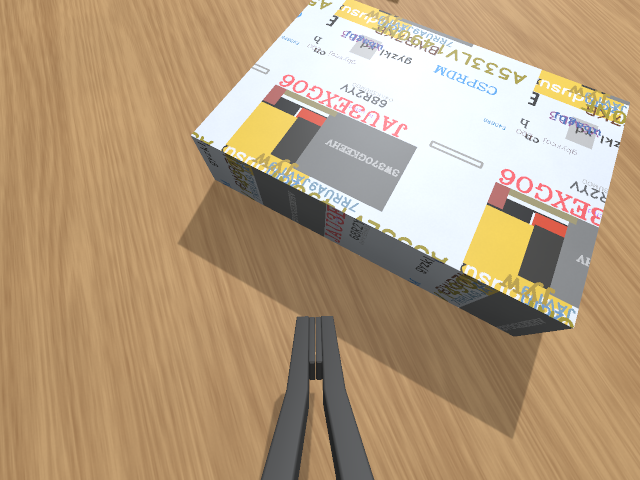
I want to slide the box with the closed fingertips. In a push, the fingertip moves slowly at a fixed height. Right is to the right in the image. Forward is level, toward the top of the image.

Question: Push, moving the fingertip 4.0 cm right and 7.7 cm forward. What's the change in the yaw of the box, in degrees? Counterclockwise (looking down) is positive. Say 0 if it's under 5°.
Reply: 0

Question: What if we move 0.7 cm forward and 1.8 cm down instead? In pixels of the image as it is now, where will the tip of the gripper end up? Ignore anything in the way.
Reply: [315, 313]

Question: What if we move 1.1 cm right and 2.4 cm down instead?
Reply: [340, 331]
